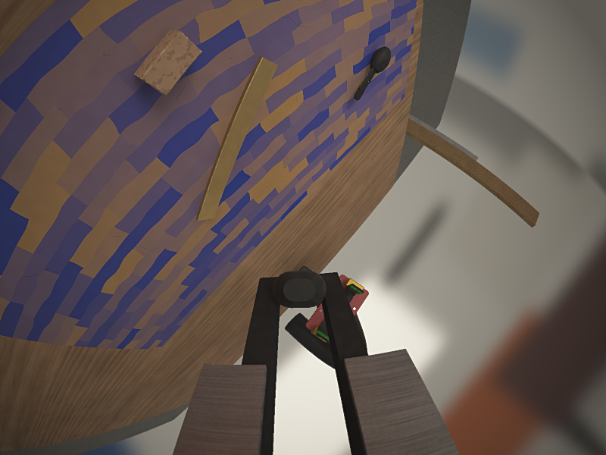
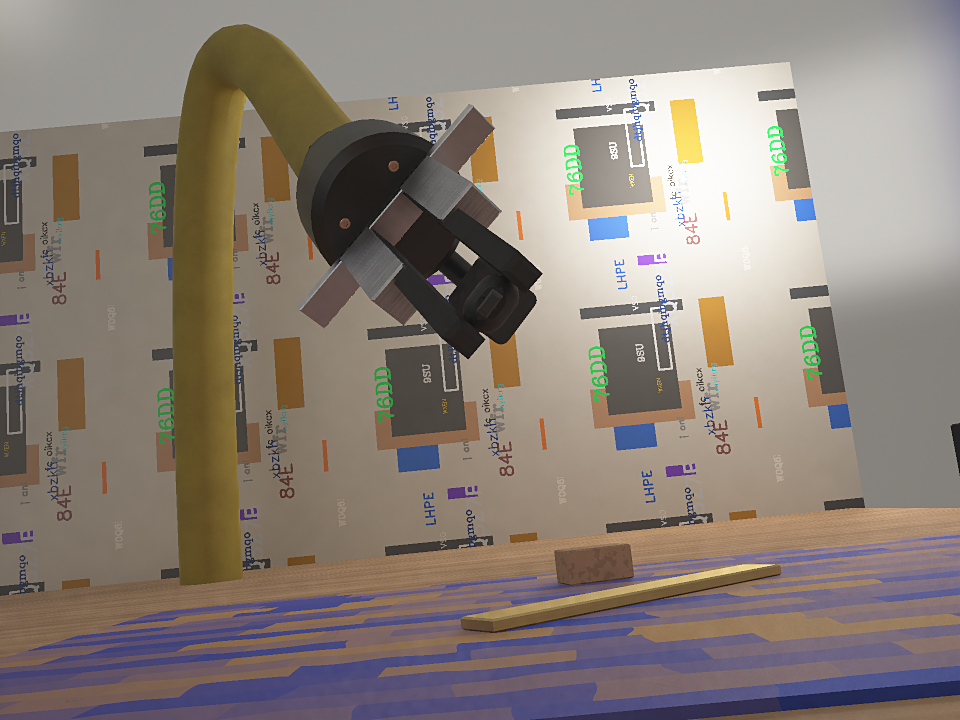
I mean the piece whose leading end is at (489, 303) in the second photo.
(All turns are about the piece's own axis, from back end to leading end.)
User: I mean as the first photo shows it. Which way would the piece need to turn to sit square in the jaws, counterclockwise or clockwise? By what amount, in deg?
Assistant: counterclockwise, 4°
